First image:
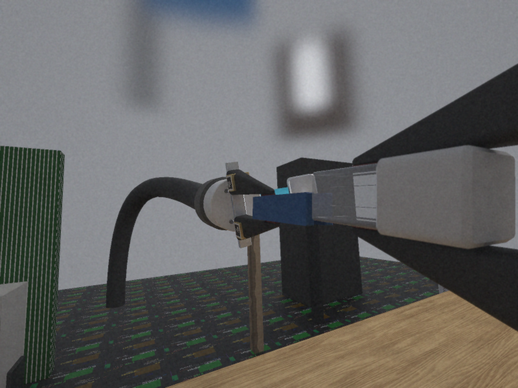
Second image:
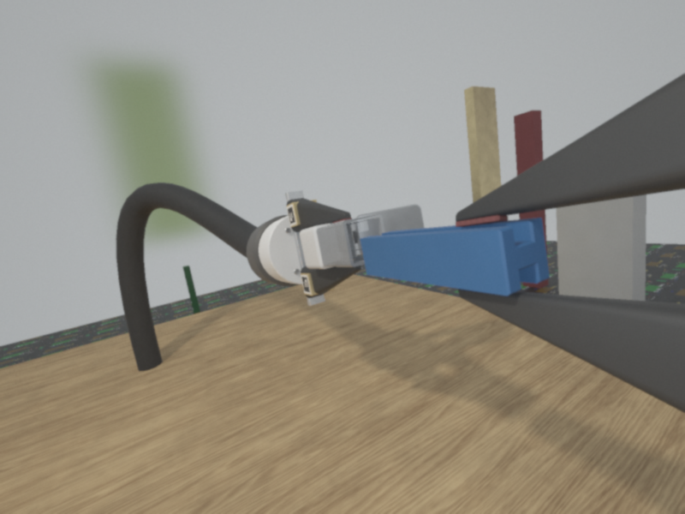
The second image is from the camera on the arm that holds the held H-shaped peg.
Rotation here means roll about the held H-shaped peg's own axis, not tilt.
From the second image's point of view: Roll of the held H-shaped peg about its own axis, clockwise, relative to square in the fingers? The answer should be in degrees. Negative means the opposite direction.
-11.6
